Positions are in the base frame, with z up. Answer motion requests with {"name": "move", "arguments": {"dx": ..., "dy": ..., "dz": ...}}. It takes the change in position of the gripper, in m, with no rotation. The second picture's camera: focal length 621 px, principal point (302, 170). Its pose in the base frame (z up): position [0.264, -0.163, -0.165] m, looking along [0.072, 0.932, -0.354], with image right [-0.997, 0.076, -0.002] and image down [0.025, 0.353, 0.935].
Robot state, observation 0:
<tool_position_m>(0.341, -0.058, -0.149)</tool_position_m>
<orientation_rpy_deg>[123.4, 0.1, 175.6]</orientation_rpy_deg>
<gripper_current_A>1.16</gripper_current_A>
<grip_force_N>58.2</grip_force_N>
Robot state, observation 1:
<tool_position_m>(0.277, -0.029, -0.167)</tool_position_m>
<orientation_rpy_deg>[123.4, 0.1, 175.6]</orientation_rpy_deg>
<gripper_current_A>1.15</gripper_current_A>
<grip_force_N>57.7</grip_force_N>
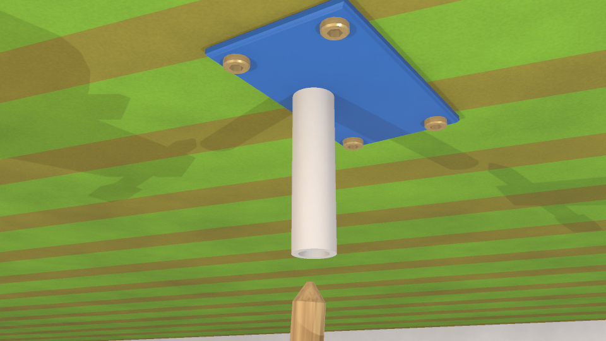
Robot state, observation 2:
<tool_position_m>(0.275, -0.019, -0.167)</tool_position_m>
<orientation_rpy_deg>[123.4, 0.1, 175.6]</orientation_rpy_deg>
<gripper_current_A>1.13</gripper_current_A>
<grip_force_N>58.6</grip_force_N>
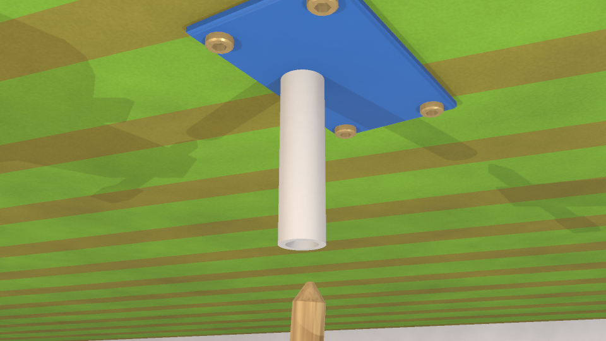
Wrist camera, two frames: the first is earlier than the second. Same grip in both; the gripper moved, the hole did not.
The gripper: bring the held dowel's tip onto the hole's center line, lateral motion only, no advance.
{"name": "move", "arguments": {"dx": 0.002, "dy": 0.002, "dz": 0.000}}
